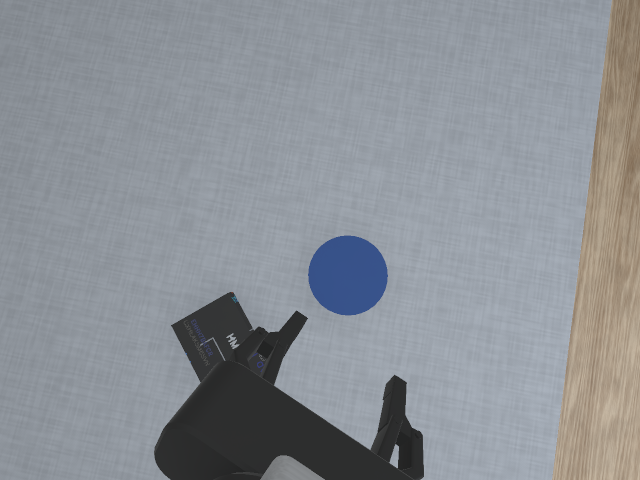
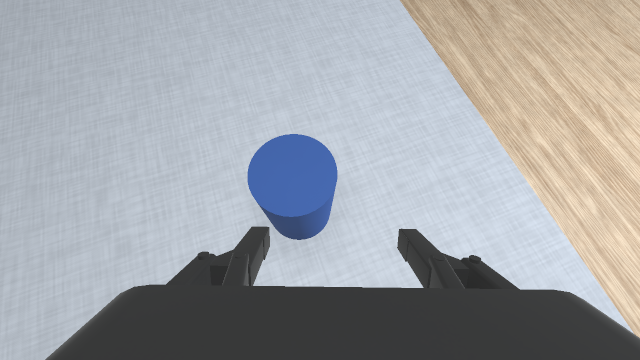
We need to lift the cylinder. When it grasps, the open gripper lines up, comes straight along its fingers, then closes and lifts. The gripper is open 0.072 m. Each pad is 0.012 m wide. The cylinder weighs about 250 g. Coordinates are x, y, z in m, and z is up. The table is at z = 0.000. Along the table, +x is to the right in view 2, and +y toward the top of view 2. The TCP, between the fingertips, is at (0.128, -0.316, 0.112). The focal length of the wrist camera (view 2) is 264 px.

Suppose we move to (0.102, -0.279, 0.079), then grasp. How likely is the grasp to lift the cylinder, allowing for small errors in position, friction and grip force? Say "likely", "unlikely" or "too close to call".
likely

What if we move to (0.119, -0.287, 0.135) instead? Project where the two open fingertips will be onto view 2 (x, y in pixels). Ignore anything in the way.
(249, 172) and (387, 175)

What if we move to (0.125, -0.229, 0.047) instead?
(284, 152) and (363, 153)

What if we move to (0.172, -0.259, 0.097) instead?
(341, 156) and (445, 158)

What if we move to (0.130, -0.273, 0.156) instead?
(263, 126) and (417, 129)

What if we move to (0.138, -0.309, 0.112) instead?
(287, 224) and (413, 226)

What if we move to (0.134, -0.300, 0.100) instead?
(284, 214) and (399, 215)

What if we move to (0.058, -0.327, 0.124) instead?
(122, 254) and (267, 256)
